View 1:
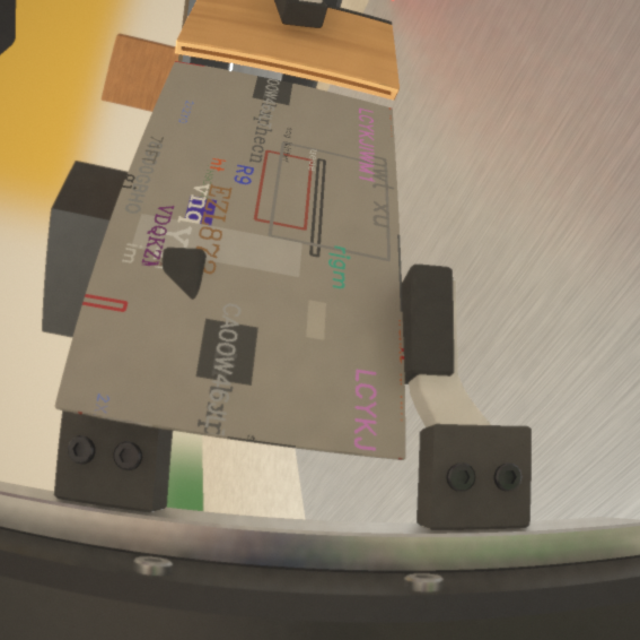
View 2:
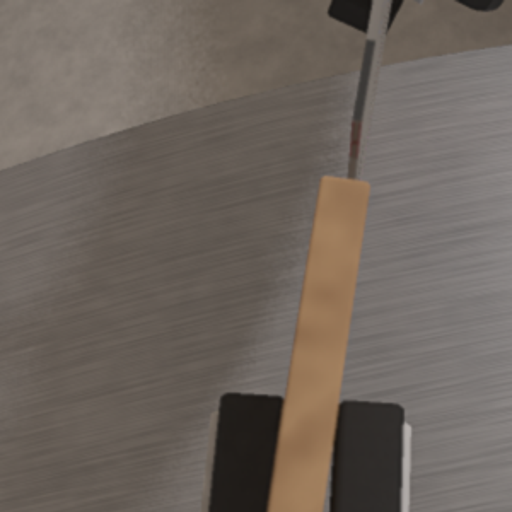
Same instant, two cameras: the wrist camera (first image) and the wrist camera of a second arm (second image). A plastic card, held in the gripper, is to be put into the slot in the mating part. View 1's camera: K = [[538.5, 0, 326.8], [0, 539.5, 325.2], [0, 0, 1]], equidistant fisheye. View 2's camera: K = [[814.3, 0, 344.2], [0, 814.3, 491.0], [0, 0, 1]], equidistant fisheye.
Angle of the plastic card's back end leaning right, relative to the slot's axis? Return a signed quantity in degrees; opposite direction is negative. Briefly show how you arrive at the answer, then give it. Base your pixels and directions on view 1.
Tip at (285, 82)
50 mm back along its center line: (258, 243)
If it were straight, that would be at (260, 242)
The difference has a component of 2.0 px left
At about 5.6 px/mm, that's 2.0 / 5.6 = 0.4 mm
Its back end leans asin(0.4 / 50) = 0° that way
Answer: 0
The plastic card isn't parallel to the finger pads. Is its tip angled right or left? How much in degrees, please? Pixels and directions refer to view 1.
0°
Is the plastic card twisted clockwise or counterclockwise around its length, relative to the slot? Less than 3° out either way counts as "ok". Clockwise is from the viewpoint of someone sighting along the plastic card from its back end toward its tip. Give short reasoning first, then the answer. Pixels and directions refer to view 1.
Across its tip, its midline runs from (180, 62) to (386, 107)
Matched to the slot, that would run from (180, 62) to (386, 107)
So it's rolled about 0°
Answer: ok
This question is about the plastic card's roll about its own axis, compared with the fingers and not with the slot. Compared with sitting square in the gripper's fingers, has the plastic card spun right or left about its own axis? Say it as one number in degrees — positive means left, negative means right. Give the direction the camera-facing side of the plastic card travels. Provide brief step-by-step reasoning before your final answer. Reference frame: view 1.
Across its tip, its midline runs from (180, 62) to (386, 107)
Square in the fingers, that would run from (181, 79) to (391, 92)
So it's rolled about 11° right
Answer: -11
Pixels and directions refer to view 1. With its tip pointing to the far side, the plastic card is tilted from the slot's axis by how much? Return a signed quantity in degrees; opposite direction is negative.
0
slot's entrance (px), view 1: (288, 68)
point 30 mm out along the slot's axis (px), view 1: (275, 144)
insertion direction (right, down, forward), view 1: [0.03, -0.86, 0.50]
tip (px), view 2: (346, 229)
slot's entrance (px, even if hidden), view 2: (338, 280)
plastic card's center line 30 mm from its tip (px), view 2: (379, 30)
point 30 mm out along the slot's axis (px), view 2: (371, 70)
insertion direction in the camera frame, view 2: [-0.14, 0.99, -0.06]
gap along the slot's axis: 6.6 mm
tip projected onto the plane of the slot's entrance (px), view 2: (338, 280)
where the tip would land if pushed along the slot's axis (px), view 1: (287, 68)
